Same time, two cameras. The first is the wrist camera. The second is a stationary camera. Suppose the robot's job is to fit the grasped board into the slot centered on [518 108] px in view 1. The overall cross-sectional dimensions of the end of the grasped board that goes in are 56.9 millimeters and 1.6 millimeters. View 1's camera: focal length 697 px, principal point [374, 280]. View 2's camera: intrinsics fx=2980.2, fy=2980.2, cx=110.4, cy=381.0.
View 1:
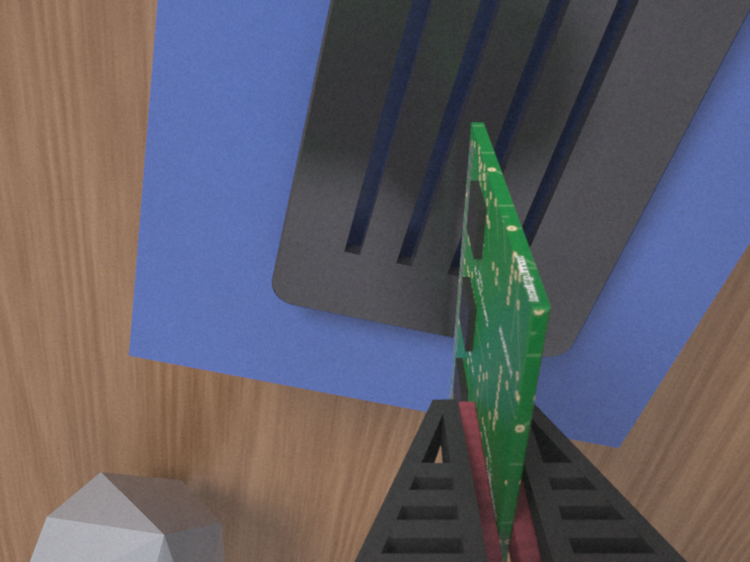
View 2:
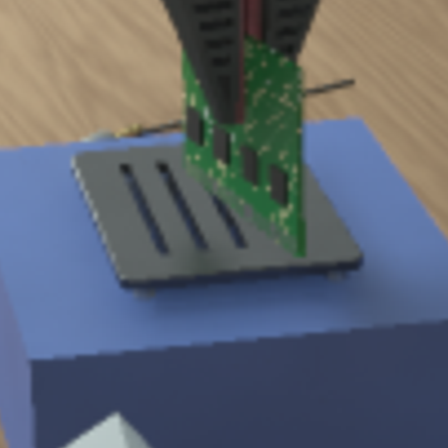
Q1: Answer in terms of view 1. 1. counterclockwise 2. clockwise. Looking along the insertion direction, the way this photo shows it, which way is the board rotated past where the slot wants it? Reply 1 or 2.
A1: 1

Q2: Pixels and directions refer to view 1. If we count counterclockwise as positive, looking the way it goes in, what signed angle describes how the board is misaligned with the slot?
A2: 14°

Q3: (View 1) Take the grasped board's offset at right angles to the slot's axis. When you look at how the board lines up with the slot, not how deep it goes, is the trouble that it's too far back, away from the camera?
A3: Yes

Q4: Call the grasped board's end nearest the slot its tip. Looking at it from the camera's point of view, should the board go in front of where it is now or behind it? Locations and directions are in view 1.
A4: front

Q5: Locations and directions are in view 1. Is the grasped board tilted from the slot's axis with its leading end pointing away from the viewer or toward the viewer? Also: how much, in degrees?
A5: 0°

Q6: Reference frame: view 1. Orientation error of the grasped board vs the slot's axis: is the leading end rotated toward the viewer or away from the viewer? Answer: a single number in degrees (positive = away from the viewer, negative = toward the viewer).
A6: 0

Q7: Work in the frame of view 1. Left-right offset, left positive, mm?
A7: 16 mm

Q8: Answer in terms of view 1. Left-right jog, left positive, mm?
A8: -16 mm
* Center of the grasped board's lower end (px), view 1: [462, 299]
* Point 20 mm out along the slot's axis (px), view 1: [548, 167]
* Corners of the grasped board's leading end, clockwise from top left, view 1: [470, 128], [482, 128], [455, 428], [446, 428]
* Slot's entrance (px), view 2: [218, 201]
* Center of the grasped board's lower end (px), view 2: [243, 214]
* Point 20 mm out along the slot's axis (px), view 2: [216, 117]
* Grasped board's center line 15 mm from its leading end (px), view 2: [241, 148]
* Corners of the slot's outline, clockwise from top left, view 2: [190, 158], [201, 157], [249, 246], [237, 248]
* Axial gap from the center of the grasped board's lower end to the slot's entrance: 8 mm
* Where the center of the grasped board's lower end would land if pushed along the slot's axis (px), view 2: [243, 246]
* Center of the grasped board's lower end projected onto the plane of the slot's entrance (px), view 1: [457, 273]

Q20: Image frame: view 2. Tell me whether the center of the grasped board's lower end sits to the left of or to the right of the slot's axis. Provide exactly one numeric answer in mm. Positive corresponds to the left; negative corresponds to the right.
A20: -5

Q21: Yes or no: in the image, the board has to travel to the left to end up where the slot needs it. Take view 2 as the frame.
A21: Yes
